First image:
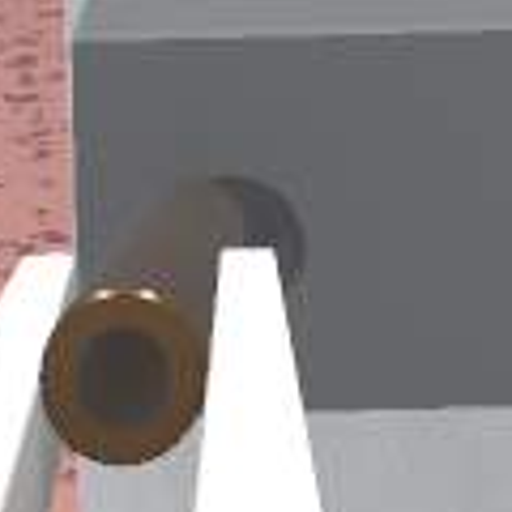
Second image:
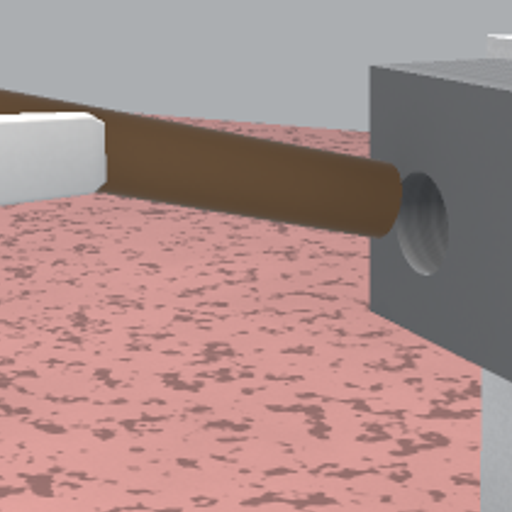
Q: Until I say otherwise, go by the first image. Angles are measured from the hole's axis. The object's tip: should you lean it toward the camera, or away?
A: toward
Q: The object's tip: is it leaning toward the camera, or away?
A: away
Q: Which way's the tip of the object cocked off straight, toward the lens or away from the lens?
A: Away
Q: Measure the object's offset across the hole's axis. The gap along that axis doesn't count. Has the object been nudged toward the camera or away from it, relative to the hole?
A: Toward it
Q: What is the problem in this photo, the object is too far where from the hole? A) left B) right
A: A
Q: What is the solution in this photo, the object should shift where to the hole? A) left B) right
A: B
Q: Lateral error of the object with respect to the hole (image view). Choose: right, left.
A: Left
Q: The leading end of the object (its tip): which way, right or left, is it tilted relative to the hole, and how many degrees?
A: Right, 2°
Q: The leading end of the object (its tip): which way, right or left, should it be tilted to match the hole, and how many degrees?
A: Left, 2°
